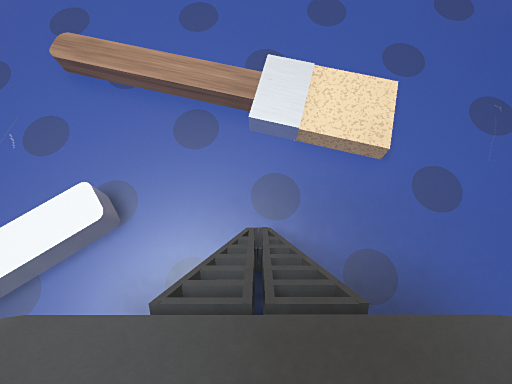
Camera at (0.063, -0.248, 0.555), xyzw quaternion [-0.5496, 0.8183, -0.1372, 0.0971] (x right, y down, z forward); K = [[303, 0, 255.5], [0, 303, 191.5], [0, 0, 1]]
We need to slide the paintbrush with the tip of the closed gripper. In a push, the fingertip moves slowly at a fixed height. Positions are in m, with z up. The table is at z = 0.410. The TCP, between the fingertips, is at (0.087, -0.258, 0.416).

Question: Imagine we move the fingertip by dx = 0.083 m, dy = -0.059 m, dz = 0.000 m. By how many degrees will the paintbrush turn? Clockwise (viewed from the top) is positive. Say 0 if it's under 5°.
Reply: -26

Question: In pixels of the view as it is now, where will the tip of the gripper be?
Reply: (298, 64)

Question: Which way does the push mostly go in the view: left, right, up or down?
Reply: up

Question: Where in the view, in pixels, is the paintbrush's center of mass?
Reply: (247, 90)

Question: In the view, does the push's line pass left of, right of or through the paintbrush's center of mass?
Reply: Right of it
